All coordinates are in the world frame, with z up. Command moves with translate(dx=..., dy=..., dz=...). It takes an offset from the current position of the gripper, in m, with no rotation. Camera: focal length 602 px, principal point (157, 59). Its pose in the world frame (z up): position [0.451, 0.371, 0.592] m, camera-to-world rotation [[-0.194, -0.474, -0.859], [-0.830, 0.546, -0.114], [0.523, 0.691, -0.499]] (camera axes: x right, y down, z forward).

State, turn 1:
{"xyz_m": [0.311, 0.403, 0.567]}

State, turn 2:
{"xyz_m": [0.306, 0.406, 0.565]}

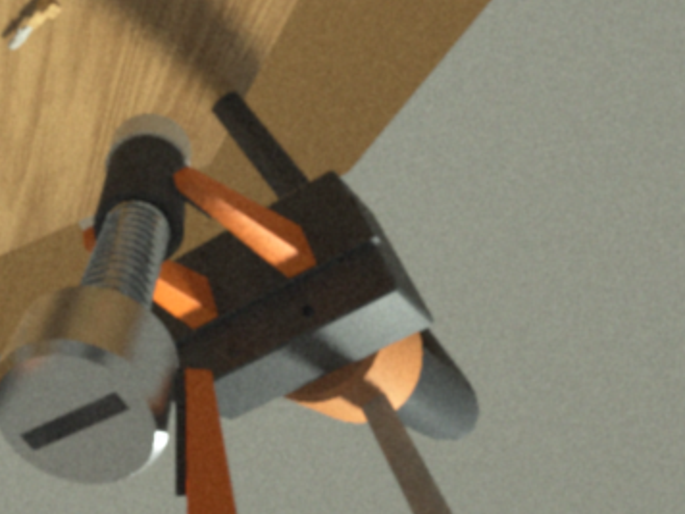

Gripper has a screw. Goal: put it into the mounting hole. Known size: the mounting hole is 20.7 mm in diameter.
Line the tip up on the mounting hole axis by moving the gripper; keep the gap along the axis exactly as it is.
translate(dx=-0.001, dy=0.001, dz=0.001)

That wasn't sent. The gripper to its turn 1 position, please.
translate(dx=0.005, dy=-0.003, dz=0.002)

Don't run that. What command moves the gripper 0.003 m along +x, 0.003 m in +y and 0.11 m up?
translate(dx=0.003, dy=0.003, dz=0.110)
